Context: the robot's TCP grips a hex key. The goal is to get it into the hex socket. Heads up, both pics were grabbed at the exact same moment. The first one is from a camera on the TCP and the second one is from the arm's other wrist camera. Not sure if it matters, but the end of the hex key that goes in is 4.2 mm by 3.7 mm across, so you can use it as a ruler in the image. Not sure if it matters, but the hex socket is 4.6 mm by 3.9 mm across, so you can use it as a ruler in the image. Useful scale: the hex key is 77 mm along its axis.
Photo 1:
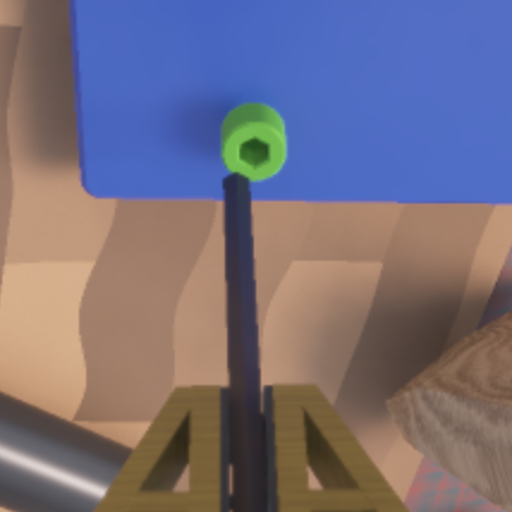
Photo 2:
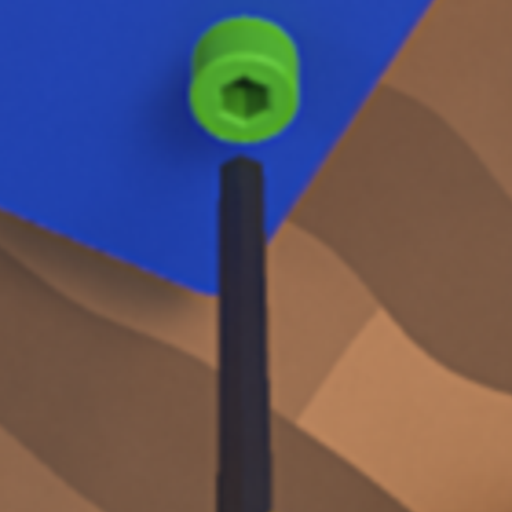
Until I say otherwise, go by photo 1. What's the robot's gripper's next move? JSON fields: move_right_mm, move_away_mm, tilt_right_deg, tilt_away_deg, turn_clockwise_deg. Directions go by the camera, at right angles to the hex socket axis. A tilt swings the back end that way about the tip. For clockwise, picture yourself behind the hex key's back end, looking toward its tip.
{"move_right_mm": 2.6, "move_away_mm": -1.0, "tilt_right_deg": -1, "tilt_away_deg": -1, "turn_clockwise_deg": 2}
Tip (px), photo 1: [236, 184]
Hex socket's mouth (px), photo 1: [253, 153]
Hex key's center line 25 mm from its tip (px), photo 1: [240, 289]
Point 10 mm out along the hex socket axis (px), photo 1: [255, 189]
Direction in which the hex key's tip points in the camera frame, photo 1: [-0.02, -0.69, 0.72]
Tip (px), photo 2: [241, 173]
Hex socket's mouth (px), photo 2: [244, 101]
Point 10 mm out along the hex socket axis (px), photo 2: [243, 170]
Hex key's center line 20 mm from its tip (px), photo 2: [243, 330]
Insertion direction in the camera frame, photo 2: [0.00, -0.48, 0.88]
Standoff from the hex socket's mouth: 0.65 cm
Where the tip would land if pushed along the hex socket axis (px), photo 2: [242, 127]
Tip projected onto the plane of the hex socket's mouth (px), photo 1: [235, 160]

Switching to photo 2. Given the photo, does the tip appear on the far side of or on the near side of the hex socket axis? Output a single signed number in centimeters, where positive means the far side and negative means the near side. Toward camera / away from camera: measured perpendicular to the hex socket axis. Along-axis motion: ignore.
0.27

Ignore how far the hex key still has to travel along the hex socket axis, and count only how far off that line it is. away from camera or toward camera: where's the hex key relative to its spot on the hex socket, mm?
away from camera, 2.7 mm
